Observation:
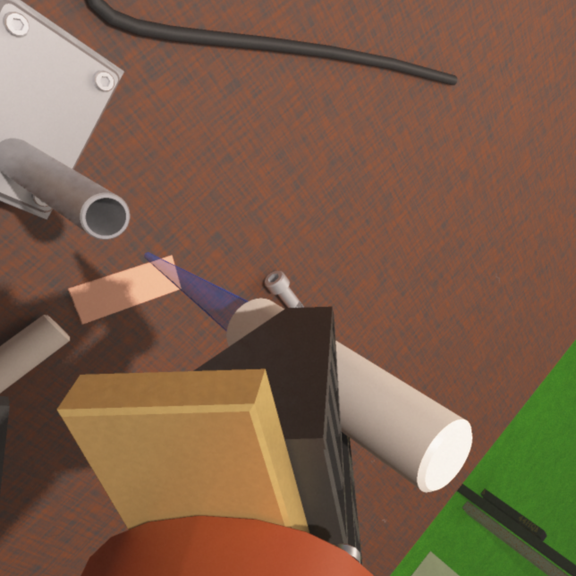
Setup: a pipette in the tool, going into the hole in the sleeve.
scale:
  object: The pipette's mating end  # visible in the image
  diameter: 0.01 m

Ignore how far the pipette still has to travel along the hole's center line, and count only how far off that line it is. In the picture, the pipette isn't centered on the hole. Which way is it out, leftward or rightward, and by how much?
Rightward, 5.9 mm
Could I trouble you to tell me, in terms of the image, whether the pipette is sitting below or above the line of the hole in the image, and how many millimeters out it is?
Below, 12.5 mm
